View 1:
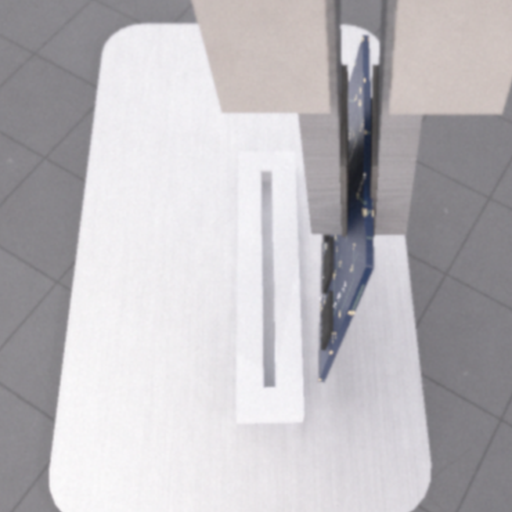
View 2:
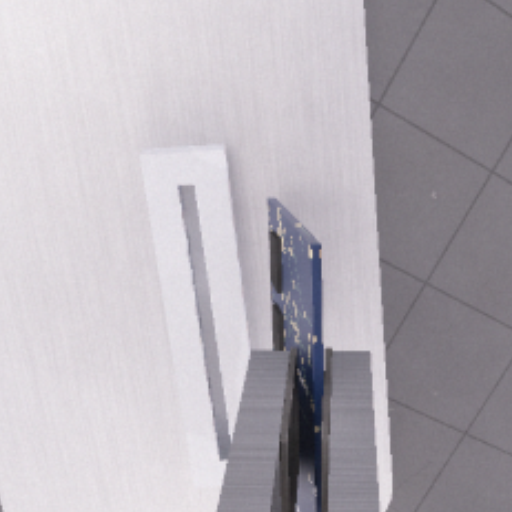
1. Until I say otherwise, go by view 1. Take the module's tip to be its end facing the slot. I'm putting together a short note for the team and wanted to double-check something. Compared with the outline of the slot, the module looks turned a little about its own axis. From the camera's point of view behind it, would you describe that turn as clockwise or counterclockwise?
Clockwise
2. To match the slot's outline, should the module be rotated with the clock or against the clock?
against
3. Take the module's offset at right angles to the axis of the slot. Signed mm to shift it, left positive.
14 mm
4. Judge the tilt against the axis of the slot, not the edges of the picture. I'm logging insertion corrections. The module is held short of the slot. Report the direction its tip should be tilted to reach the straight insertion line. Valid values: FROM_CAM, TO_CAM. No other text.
FROM_CAM
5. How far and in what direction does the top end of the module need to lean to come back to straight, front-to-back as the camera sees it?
5° toward the camera
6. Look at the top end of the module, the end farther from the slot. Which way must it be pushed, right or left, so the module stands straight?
Left
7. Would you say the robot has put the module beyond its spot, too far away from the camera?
No
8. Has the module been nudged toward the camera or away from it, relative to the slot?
Toward it
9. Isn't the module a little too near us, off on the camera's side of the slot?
Yes
